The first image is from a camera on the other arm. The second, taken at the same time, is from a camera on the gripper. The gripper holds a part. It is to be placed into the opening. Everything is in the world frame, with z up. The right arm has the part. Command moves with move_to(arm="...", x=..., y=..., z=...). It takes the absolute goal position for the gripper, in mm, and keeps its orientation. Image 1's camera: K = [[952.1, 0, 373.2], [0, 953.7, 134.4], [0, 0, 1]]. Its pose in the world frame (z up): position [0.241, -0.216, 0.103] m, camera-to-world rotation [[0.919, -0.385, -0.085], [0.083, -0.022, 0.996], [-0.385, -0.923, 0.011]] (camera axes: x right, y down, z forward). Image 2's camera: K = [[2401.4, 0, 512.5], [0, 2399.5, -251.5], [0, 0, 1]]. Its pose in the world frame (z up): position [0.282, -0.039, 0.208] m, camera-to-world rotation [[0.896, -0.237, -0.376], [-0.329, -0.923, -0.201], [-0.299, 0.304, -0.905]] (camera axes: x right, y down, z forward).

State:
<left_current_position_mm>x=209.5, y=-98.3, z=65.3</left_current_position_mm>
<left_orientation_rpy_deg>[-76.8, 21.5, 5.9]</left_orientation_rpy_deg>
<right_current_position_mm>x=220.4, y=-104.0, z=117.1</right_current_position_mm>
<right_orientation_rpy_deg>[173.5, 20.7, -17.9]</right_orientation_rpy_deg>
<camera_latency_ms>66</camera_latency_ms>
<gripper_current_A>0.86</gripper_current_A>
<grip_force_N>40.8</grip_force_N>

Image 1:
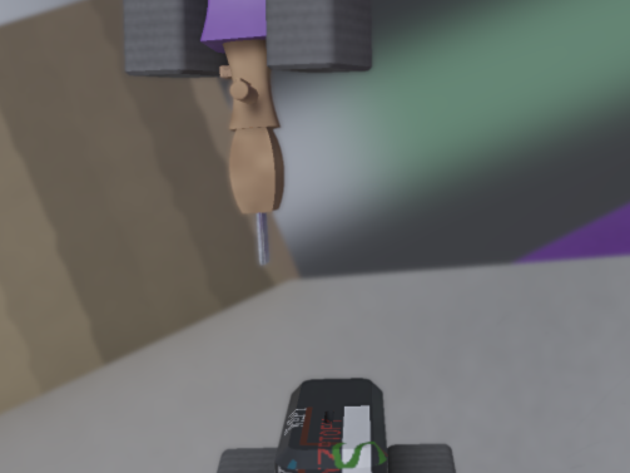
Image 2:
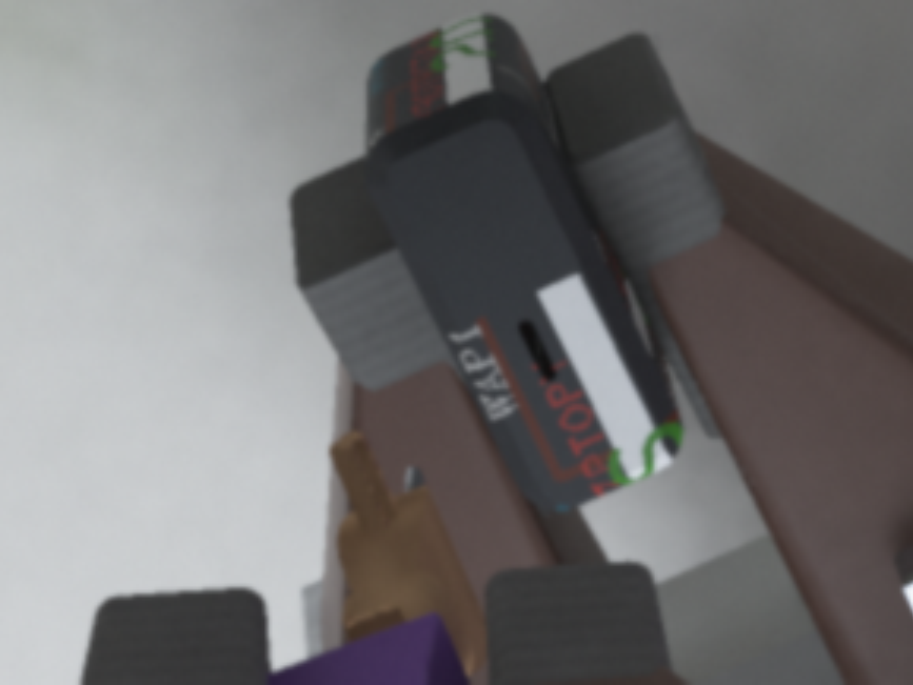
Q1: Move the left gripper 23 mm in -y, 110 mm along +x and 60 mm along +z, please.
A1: move_to(arm="left", x=319.5, y=-121.3, z=125.3)
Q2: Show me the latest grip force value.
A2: 40.8 N
